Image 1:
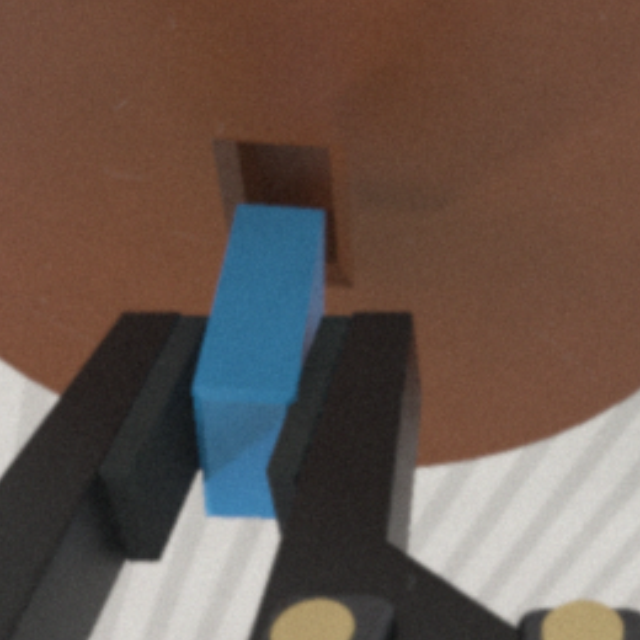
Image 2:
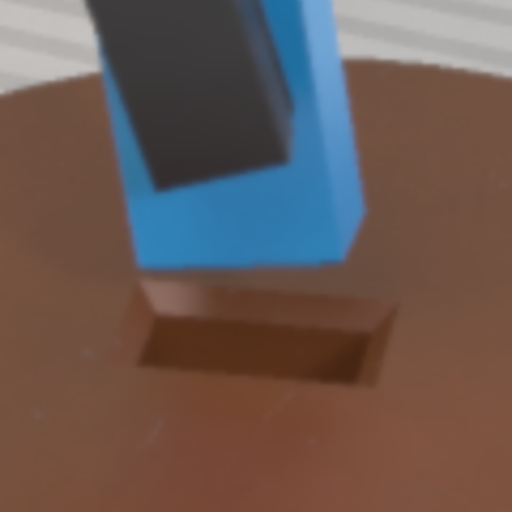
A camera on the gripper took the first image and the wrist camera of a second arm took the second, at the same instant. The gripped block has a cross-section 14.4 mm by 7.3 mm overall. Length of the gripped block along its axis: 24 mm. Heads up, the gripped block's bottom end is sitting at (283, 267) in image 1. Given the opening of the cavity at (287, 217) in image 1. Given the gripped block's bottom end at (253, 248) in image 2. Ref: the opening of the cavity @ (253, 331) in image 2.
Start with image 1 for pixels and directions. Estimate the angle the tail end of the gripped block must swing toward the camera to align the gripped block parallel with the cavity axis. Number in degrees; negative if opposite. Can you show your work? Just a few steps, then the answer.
Tip at (283, 267)
20 mm back along its center line: (255, 422)
If it were straight, that would be at (250, 446)
The difference has a component of 22.1 px toward the camera
At about 7.14 px/mm, that's 22.1 / 7.14 = 3.1 mm
Its tail end leans asin(3.1 / 20) = 9° that way, so its tip points away from the camera
Final answer: -9
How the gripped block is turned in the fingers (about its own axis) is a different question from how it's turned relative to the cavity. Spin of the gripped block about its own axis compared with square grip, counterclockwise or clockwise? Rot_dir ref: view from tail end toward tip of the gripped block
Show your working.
Across its tip, its midline runs from (250, 265) to (316, 269)
Square in the fingers, that would run from (250, 269) to (316, 265)
So it's rolled about 9° clockwise
Final answer: Clockwise
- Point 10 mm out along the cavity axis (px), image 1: (273, 295)
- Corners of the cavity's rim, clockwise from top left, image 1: (232, 153), (327, 159), (336, 275), (251, 271)
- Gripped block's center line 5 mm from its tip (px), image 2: (242, 183)
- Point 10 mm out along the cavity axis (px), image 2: (252, 206)
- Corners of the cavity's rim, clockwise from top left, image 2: (156, 292), (372, 311), (354, 372), (132, 352)
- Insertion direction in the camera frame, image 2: [0.05, 0.88, 0.48]
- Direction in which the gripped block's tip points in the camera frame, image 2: [0.18, 0.89, 0.41]
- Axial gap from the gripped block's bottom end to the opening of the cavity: 6.5 mm
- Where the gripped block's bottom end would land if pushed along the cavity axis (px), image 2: (254, 328)
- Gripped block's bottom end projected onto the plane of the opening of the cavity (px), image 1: (292, 218)
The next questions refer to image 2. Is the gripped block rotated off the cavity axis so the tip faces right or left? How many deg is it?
Right, 8 degrees
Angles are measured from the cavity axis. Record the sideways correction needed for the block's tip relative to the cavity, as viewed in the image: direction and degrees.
Left, 8°
